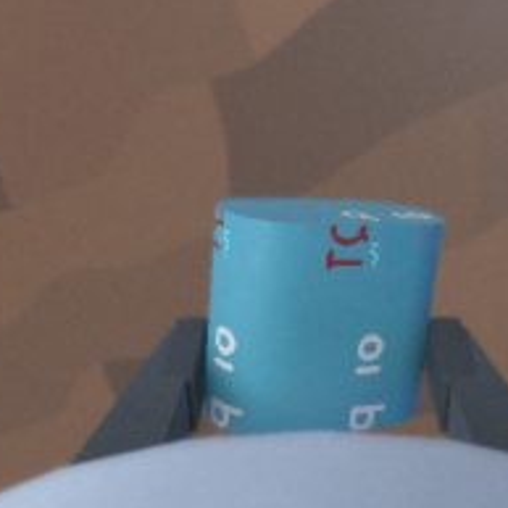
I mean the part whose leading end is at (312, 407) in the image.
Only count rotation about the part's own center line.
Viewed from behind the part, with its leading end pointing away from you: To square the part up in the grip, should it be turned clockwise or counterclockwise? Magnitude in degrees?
clockwise, 28.1 degrees

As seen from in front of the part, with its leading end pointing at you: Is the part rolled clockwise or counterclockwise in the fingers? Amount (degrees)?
clockwise, 28.1 degrees

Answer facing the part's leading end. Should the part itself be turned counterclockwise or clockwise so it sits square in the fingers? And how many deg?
counterclockwise, 28.1 degrees
